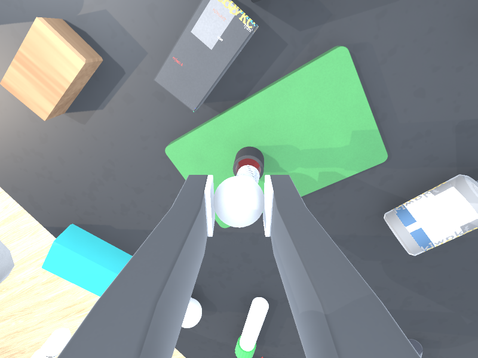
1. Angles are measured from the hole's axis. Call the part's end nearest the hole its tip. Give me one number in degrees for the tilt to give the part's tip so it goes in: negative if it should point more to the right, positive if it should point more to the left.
+6°

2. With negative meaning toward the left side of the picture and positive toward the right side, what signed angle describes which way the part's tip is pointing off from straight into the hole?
+6°
